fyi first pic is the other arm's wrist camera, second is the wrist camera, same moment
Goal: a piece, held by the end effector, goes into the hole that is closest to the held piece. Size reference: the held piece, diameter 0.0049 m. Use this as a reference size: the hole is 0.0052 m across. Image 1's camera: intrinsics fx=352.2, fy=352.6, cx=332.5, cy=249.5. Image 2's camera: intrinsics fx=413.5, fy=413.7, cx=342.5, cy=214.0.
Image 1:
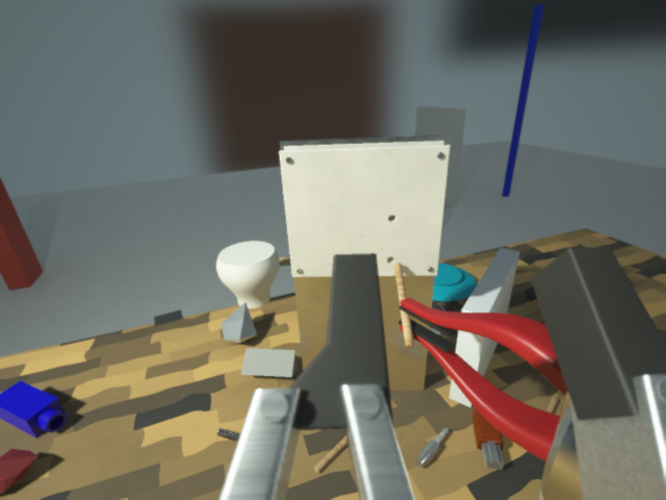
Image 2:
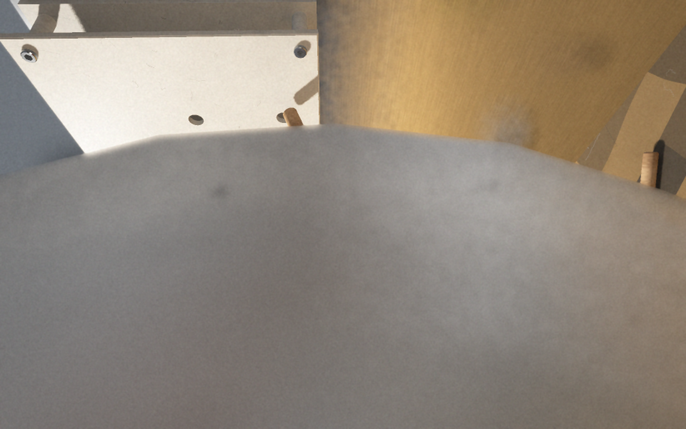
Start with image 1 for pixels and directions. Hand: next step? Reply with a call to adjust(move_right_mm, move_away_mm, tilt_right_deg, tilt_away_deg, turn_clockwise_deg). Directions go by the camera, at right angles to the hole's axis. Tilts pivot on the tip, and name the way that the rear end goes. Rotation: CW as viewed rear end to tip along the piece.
adjust(-4.0, -3.5, 4, -18, 0)
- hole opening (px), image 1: [390, 260]
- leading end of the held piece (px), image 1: [397, 264]
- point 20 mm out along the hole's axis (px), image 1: [393, 274]
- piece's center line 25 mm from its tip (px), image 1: [401, 293]
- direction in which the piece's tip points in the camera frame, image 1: [0.02, -0.69, 0.72]
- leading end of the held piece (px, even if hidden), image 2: [289, 112]
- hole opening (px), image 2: [283, 117]
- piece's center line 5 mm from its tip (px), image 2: [294, 122]
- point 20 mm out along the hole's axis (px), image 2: [283, 161]
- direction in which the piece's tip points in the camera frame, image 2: [-0.37, -0.79, 0.49]
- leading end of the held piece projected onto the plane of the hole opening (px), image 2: [289, 107]
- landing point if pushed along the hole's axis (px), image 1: [397, 263]
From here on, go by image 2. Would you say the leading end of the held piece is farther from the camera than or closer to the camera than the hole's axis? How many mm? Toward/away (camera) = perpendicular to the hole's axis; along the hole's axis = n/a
4.9 mm closer
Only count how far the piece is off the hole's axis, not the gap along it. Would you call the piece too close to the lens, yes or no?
Yes
